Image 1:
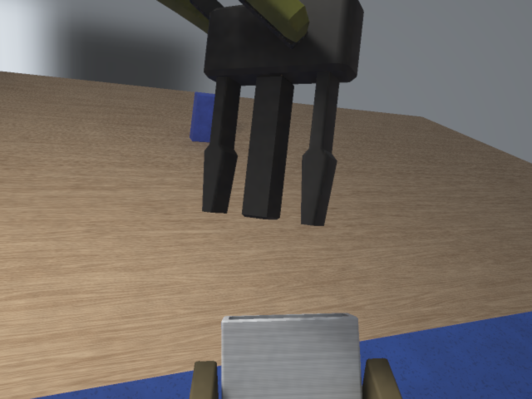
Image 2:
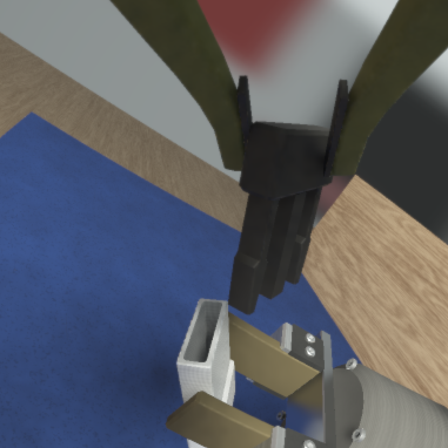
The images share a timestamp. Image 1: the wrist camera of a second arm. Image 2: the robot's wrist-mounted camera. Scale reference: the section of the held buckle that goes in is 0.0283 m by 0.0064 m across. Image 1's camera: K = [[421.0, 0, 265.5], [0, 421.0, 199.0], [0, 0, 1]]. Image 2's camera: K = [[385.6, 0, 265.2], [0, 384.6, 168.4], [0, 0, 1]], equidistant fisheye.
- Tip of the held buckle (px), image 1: x=260, y=218
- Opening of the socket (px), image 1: x=288, y=316
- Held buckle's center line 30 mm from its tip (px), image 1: x=276, y=73
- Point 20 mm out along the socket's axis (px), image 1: x=285, y=234
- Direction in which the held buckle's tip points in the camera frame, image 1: [-0.11, 0.99, -0.01]
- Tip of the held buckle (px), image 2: x=266, y=292
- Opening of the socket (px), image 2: x=204, y=329
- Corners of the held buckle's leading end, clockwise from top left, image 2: x=226, y=303, x=280, y=273, x=299, y=281, x=248, y=315
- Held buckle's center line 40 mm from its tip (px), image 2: x=299, y=141
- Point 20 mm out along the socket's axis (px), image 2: x=200, y=277
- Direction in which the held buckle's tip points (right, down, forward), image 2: [-0.19, 0.96, 0.20]
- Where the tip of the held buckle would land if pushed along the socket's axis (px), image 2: x=264, y=350
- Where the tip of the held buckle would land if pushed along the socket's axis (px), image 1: x=263, y=327

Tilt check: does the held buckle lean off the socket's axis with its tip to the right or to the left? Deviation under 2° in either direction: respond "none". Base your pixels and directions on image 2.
Left

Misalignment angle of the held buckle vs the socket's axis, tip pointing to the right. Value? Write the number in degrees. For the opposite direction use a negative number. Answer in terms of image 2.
-10

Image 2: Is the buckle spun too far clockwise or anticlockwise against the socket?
clockwise

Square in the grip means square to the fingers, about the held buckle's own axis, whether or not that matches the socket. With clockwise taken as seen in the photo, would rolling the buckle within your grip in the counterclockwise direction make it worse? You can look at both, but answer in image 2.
No

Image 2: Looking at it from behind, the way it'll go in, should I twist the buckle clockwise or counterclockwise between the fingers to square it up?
counterclockwise

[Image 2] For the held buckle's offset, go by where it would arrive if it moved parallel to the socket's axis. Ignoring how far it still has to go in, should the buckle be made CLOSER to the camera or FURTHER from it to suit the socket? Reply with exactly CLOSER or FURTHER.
FURTHER

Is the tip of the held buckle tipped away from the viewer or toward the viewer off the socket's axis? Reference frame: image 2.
Toward

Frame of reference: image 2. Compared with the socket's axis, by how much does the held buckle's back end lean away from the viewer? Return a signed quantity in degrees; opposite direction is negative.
5

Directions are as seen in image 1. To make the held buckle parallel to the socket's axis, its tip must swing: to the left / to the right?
Right

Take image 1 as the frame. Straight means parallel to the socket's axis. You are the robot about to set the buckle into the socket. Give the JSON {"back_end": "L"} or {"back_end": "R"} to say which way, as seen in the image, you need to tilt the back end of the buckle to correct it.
{"back_end": "L"}

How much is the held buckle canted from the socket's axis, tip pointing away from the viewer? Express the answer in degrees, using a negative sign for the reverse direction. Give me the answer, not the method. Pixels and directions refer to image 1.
9

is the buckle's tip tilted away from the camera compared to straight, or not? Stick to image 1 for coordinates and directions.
yes
